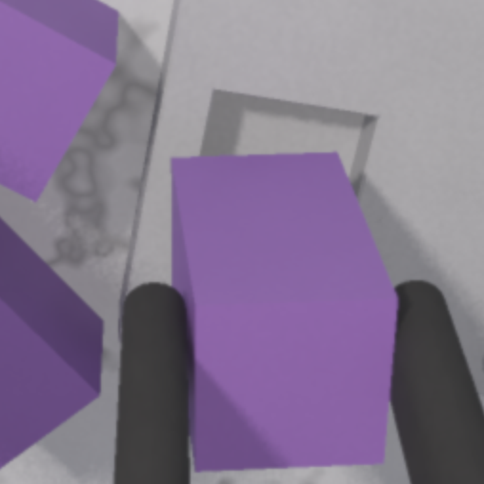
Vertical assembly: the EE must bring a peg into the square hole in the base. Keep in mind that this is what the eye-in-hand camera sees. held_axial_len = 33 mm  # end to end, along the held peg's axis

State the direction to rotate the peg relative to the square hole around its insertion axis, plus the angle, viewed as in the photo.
clockwise, 10°
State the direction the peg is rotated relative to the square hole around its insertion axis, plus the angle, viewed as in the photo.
counterclockwise, 10°
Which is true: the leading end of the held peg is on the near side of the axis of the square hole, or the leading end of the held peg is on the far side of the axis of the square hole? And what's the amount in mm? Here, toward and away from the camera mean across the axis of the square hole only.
2.3 mm to the far side
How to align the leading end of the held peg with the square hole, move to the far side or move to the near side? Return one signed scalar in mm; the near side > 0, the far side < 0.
2.3
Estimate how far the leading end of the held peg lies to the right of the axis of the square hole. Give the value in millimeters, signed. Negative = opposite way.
-4.0
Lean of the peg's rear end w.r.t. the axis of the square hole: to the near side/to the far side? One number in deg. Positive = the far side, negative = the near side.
1
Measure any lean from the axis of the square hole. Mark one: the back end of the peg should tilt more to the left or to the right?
left
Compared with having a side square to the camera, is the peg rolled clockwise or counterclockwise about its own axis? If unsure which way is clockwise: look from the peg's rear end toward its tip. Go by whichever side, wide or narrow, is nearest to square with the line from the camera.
clockwise
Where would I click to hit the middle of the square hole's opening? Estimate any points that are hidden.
[279, 181]
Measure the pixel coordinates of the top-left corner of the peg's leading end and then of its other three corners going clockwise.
[170, 157], [337, 151], [329, 297], [171, 303]
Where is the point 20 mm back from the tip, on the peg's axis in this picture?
[275, 317]
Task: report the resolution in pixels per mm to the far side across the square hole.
7.9
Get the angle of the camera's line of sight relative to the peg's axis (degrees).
27
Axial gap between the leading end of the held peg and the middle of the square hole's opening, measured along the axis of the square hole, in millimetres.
6.7 mm
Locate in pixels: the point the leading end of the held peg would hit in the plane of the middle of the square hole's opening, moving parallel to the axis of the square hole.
[248, 204]
